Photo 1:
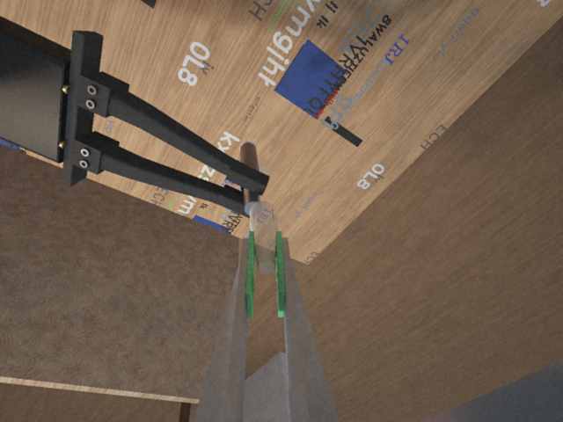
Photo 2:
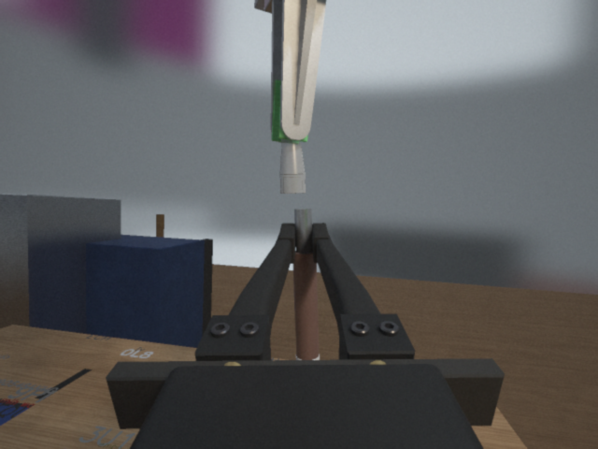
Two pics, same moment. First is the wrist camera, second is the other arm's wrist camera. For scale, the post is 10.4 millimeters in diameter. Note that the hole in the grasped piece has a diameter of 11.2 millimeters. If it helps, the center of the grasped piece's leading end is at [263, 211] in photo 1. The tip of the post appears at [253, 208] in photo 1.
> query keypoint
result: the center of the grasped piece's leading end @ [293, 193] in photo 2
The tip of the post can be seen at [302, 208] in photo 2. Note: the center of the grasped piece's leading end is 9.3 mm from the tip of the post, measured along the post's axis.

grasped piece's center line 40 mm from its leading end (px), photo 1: [266, 260]
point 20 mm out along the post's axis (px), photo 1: [255, 229]
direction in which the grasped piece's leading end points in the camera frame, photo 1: [-0.09, -0.54, 0.84]
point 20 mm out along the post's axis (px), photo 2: [301, 174]
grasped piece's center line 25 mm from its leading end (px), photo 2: [291, 150]
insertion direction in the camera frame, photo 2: [0.03, 0.99, 0.09]
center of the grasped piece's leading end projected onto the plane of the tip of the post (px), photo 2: [293, 208]
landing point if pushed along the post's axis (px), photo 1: [262, 203]
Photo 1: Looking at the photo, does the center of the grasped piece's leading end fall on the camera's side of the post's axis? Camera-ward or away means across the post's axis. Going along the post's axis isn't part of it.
yes
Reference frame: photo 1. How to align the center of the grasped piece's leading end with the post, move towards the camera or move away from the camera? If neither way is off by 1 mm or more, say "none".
away
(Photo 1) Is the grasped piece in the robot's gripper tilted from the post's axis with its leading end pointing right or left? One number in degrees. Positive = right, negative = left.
2
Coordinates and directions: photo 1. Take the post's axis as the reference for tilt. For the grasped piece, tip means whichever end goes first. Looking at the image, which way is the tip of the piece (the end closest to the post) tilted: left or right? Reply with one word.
right
